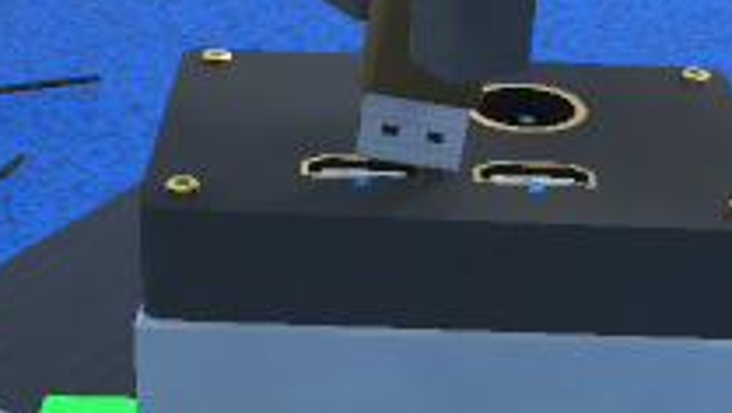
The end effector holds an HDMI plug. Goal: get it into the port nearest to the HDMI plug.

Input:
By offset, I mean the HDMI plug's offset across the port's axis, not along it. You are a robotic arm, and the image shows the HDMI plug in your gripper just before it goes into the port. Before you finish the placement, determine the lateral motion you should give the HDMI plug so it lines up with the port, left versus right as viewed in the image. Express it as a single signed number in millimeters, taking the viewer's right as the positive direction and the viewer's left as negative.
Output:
-5.6 mm
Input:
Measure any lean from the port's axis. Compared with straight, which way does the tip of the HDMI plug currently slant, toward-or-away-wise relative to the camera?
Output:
Toward the camera
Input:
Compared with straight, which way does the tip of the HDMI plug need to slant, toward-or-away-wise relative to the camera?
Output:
Away from the camera
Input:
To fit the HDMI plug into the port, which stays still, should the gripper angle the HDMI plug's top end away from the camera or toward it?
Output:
Angle the top end 13 degrees toward the camera.
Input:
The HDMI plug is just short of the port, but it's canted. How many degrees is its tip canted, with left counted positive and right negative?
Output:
+8°
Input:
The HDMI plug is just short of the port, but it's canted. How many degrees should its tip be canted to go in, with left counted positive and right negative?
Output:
-8°
